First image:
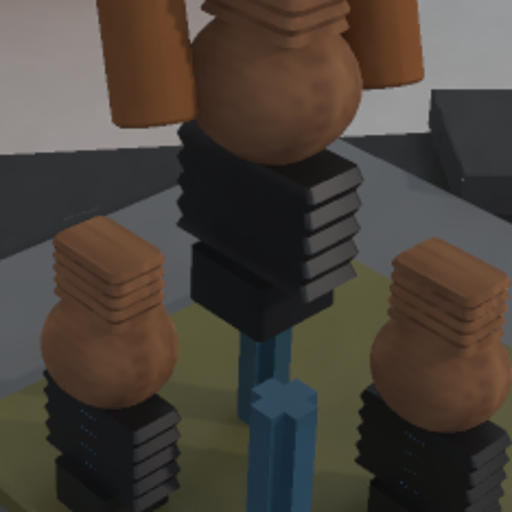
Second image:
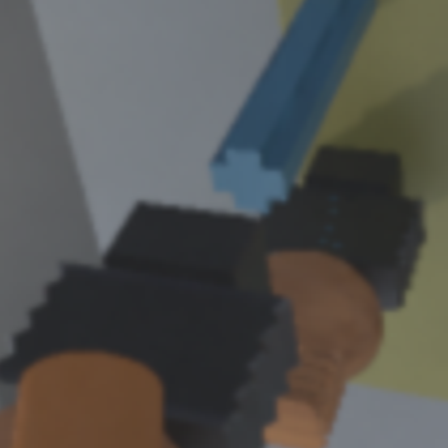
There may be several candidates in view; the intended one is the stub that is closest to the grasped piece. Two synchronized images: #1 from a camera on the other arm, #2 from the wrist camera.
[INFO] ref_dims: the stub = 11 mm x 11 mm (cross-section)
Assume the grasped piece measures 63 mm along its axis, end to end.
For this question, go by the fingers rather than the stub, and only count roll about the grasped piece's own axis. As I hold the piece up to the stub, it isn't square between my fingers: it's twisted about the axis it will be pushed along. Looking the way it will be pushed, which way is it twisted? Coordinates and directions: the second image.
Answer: Counterclockwise

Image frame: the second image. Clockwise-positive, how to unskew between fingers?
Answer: +20°

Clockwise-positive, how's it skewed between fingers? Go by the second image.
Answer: -20°

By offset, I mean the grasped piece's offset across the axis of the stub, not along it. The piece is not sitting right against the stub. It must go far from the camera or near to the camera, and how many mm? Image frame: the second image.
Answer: Far from the camera, by 5 mm.
